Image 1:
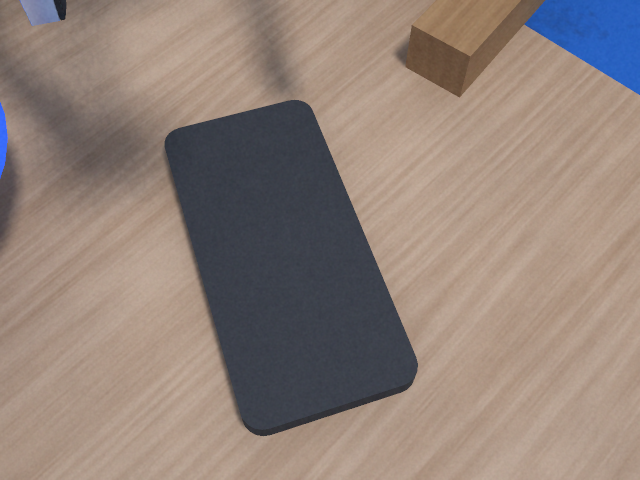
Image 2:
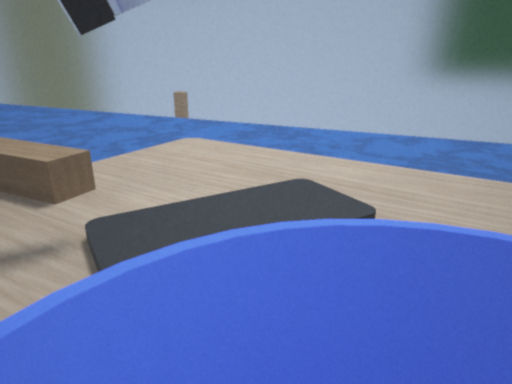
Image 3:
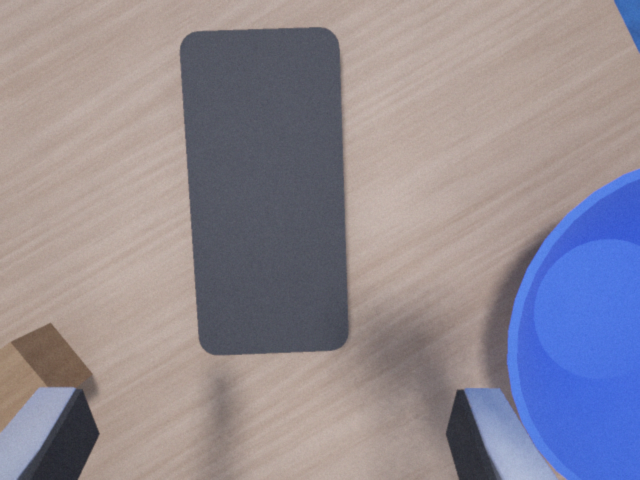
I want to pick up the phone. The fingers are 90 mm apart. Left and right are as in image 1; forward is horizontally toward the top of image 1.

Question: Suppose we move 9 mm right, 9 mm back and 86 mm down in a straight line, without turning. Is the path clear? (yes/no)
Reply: yes
